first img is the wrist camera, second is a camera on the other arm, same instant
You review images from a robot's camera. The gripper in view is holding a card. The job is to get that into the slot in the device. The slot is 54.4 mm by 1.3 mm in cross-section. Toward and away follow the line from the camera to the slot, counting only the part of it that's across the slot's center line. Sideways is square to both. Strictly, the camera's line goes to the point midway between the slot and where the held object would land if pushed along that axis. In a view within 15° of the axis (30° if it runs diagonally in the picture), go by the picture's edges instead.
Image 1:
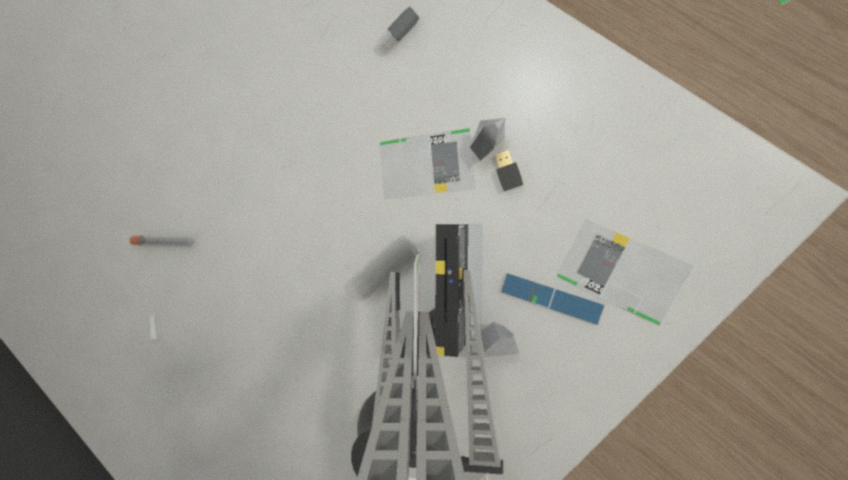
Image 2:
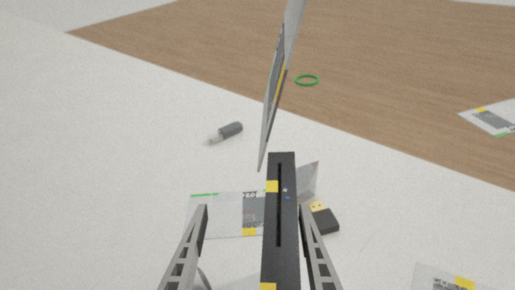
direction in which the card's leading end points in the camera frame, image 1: [0.00, -0.04, 1.00]

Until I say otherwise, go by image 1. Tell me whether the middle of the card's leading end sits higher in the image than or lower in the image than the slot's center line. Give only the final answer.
lower

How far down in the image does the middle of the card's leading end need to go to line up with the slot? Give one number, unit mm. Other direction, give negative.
-1.1
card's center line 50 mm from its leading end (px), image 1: (417, 319)
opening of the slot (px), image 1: (445, 280)
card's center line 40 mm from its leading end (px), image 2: (288, 26)
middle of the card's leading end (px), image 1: (419, 297)
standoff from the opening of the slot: 42.1 mm
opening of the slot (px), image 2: (279, 198)
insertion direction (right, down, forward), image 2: [0.07, 0.82, 0.57]

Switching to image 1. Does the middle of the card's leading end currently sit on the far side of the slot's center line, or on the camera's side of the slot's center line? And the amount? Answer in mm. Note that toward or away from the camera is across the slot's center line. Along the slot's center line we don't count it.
far side, 6.2 mm
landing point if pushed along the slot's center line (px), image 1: (438, 286)
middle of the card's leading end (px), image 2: (262, 128)
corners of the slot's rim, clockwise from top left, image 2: (278, 163), (280, 163), (279, 243), (276, 243)

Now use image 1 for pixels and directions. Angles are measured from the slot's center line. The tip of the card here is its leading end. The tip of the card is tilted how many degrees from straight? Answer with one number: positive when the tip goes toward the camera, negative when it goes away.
-14°

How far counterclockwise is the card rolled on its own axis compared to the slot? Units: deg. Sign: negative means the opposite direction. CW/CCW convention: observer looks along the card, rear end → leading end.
0
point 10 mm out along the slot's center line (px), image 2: (278, 182)
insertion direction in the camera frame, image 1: [0.28, -0.04, 0.96]
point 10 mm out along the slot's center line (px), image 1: (441, 283)
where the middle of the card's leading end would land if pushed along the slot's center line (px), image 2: (268, 204)

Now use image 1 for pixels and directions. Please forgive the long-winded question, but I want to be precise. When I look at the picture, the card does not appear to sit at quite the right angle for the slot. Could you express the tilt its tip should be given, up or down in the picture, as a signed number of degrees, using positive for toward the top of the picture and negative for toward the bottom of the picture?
-8°

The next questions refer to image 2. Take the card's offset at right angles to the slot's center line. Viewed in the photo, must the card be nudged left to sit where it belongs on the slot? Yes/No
No

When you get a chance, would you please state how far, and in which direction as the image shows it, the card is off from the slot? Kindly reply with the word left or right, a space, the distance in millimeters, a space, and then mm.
left 5.0 mm
